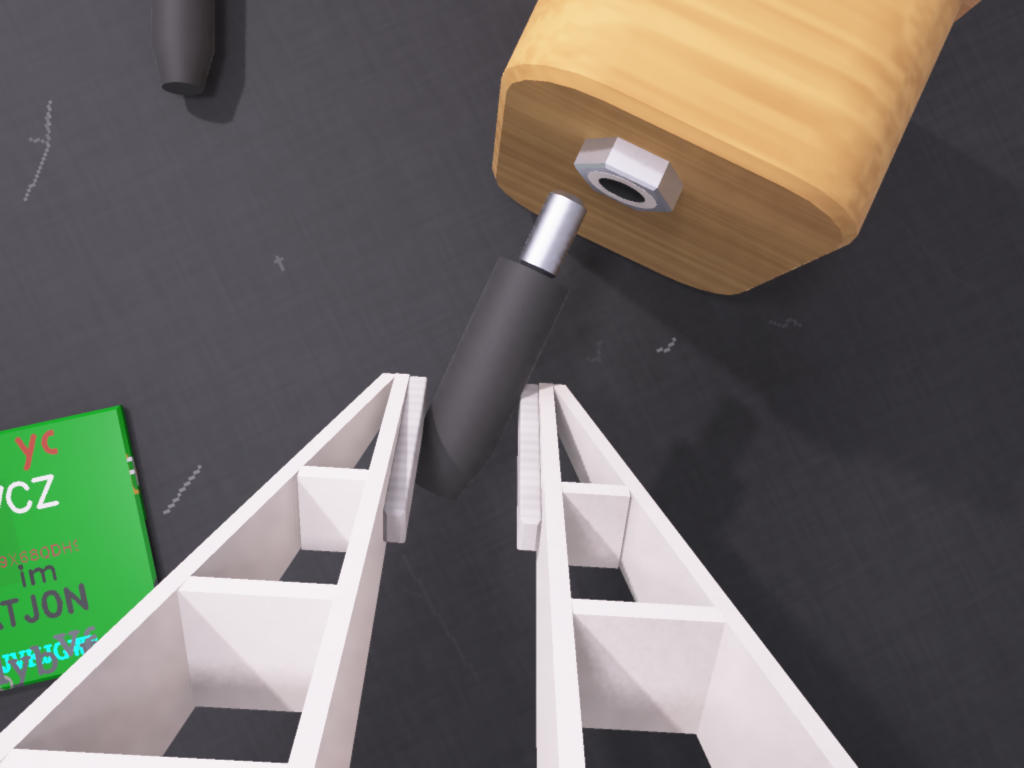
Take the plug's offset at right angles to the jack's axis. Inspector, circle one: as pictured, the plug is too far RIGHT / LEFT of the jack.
Left
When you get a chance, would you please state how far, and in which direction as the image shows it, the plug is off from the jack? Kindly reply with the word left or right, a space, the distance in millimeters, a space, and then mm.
left 6 mm
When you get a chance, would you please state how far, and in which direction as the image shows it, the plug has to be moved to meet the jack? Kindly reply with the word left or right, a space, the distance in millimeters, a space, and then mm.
right 6 mm
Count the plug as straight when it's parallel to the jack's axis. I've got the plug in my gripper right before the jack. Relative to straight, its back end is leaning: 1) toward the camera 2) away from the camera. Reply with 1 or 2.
2
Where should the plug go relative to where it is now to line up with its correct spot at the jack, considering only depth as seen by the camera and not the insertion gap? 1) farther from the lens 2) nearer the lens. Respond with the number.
2
